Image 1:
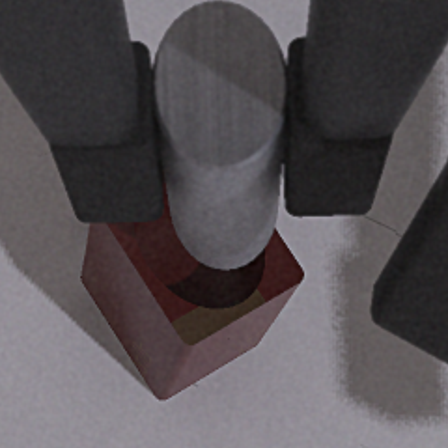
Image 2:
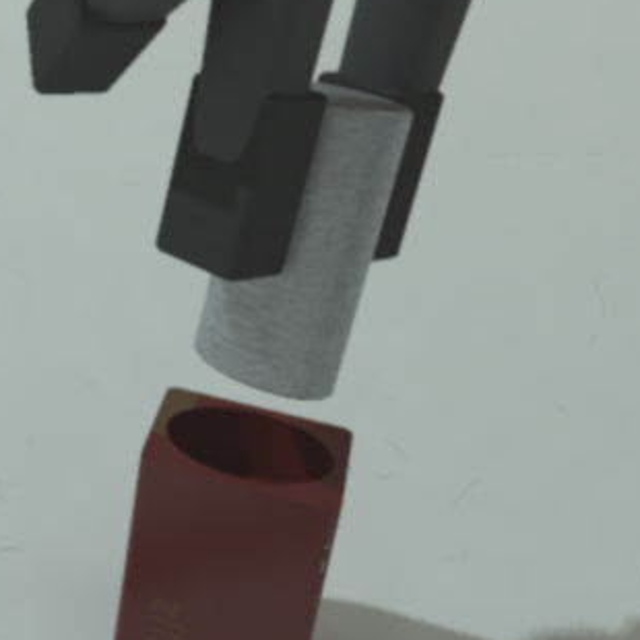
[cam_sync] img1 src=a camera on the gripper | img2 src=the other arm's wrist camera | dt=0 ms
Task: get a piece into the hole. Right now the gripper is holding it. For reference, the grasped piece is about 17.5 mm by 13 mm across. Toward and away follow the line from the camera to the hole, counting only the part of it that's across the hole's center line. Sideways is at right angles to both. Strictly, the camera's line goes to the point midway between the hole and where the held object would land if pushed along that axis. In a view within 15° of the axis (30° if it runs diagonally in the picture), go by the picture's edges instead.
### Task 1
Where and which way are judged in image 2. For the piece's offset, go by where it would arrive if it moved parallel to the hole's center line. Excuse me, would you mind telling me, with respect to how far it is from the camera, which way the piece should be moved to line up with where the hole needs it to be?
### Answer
Farther from the camera
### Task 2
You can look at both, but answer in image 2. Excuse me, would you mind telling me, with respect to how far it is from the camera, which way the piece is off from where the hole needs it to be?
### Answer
Too near the camera
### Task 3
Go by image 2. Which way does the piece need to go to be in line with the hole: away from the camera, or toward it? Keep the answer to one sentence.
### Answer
It needs to go away from the camera.
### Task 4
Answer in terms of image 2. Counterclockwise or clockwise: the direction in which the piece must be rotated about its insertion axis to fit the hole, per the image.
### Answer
counterclockwise
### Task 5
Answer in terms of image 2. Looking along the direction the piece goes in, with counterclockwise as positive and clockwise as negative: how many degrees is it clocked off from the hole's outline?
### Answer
-31°
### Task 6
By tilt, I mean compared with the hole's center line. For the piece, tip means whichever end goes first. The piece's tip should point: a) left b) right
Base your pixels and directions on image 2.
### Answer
b
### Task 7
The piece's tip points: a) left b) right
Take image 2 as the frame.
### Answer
a
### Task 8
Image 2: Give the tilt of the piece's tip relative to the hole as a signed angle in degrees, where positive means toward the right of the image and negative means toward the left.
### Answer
-4°
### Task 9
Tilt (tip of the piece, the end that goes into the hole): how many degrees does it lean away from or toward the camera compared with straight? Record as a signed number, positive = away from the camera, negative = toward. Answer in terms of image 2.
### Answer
-9°
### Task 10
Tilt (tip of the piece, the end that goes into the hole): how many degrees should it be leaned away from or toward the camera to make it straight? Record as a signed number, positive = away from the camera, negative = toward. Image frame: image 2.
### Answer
9°
